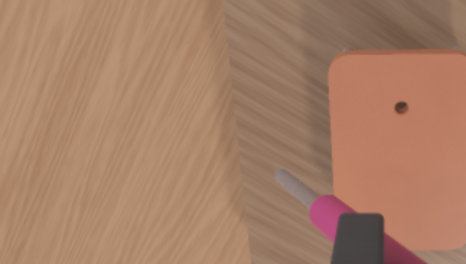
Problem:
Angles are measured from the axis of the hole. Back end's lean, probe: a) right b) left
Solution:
a

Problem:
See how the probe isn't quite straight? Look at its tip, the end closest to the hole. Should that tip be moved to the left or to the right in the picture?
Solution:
Right

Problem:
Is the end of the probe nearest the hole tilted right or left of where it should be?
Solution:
left

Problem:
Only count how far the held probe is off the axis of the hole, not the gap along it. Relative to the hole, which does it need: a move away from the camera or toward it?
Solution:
toward

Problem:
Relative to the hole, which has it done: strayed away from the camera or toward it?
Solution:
away

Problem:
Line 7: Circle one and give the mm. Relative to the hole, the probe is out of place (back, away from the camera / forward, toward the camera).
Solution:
Back, away from the camera, 13.4 mm

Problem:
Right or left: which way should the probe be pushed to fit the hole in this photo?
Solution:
It should be pushed to the right.

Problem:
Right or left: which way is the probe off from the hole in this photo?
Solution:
It's off to the left.

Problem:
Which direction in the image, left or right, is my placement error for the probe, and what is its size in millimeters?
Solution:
Left, 37.3 mm

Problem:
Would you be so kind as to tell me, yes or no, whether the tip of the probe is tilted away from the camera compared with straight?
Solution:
Yes

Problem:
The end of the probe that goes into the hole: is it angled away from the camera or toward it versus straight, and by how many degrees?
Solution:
Away from the camera, 15°
